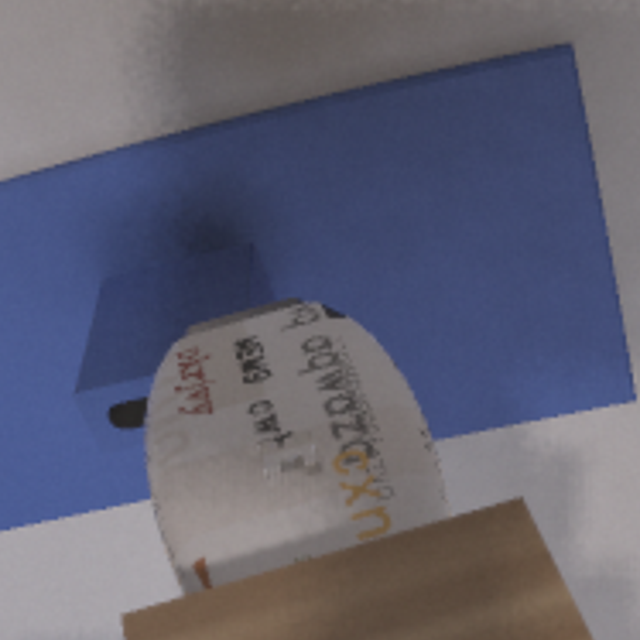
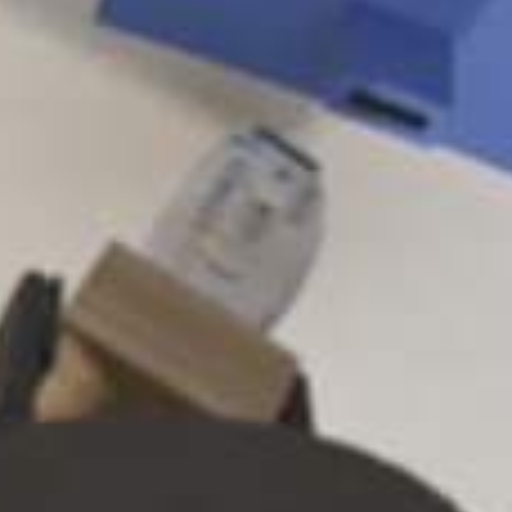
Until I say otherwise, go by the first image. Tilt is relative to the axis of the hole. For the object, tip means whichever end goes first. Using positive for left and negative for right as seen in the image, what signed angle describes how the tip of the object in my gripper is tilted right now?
12°
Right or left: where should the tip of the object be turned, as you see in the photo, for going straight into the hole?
right
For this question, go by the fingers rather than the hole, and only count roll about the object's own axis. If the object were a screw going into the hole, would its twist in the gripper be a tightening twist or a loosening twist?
It would be a loosening twist of 6 degrees.
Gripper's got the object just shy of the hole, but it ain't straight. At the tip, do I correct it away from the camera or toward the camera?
Toward
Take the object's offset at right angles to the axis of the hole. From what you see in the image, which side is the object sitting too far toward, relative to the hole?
The right
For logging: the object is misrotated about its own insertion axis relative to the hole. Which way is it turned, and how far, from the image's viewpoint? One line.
clockwise 6 degrees
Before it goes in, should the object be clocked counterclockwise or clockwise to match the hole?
counterclockwise
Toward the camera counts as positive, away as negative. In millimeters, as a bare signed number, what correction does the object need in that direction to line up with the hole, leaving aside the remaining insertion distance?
-16.8
